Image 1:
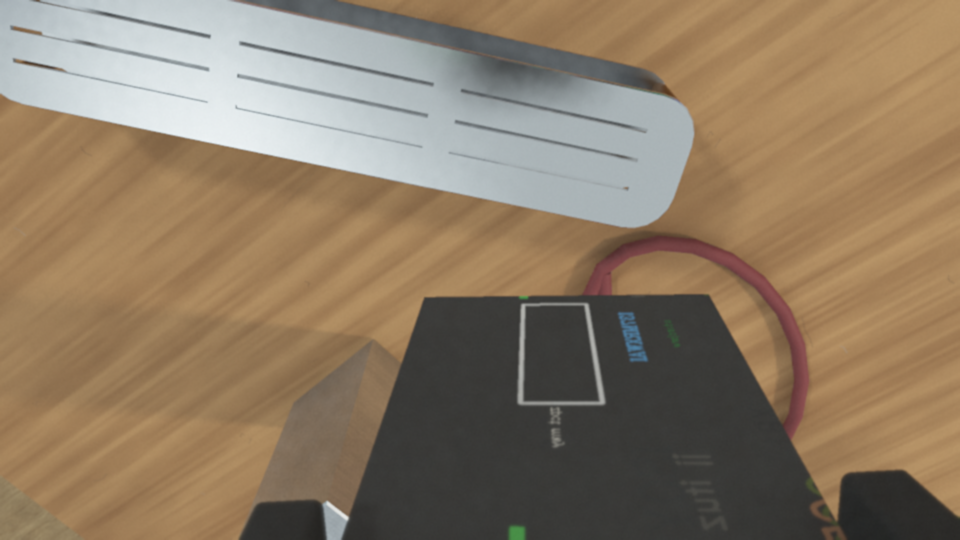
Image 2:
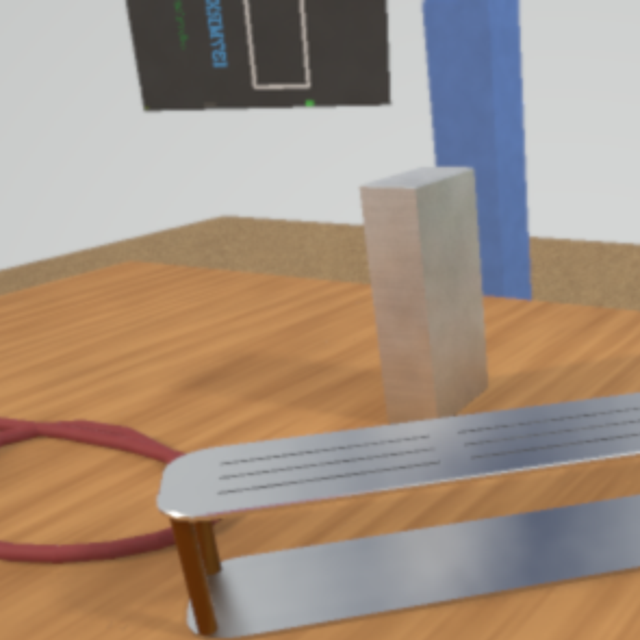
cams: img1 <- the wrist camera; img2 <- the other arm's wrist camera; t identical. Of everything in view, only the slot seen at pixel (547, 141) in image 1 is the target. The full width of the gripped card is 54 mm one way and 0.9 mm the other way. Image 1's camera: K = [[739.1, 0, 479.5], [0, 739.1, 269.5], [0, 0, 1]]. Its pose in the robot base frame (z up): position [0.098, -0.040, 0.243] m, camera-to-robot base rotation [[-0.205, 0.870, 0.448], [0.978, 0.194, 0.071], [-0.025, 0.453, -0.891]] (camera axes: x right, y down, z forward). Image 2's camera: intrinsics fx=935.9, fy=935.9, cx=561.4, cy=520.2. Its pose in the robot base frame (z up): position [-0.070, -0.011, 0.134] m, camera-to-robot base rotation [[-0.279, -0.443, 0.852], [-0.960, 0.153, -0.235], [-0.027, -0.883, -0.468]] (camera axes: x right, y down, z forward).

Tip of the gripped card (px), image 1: (564, 297)
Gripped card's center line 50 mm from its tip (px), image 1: (579, 451)
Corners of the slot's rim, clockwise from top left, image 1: (458, 120), (634, 157), (633, 161), (457, 124)
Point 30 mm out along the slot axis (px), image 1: (553, 176)
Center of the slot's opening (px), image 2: (330, 463)
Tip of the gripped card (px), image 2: (274, 108)
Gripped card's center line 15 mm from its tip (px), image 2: (267, 31)
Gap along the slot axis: 83.3 mm
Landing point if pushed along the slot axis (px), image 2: (328, 455)
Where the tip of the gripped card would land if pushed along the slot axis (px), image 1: (542, 158)
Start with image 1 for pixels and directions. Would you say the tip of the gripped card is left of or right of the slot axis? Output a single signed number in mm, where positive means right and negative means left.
-2.1
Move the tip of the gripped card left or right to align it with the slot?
Right
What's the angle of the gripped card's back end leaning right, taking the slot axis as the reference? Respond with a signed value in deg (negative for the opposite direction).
-1
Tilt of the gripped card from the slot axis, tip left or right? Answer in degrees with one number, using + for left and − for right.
-1
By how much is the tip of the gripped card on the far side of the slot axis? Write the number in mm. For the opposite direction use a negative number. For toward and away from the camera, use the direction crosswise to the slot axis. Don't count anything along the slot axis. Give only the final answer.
4.8
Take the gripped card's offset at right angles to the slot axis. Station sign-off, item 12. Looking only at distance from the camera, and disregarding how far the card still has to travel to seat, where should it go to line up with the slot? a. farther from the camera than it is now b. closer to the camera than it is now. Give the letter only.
b
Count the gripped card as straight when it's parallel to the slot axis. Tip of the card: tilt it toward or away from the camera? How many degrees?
Toward, 6°
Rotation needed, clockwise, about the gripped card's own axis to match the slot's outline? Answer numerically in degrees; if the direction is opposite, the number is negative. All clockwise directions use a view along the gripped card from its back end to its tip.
14
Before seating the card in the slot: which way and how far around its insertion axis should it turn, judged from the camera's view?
clockwise 14°
